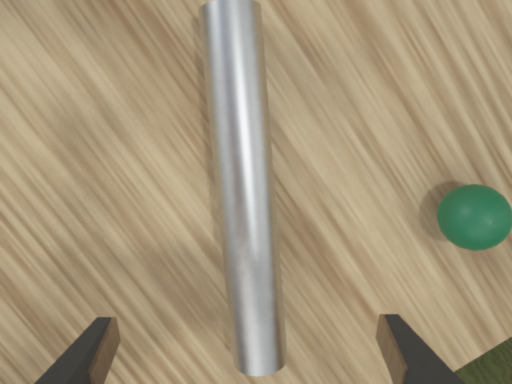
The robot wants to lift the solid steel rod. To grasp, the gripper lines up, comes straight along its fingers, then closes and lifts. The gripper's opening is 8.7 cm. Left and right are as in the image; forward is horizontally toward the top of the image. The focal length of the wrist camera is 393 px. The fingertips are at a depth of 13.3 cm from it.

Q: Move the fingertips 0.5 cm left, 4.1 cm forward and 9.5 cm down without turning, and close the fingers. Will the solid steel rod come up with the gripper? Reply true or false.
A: false

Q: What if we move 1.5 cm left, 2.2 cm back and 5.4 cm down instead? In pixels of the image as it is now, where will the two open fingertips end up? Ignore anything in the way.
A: (126, 313) and (307, 311)

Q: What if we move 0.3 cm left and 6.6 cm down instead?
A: (156, 261) and (329, 260)

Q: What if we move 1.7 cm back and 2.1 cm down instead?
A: (138, 341) and (357, 339)

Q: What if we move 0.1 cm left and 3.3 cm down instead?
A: (142, 288) and (349, 286)

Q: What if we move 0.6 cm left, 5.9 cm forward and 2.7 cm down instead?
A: (118, 147) and (347, 147)

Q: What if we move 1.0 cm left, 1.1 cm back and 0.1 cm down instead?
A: (93, 356) and (346, 353)

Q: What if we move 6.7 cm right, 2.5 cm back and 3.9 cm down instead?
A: (300, 334) and (493, 332)
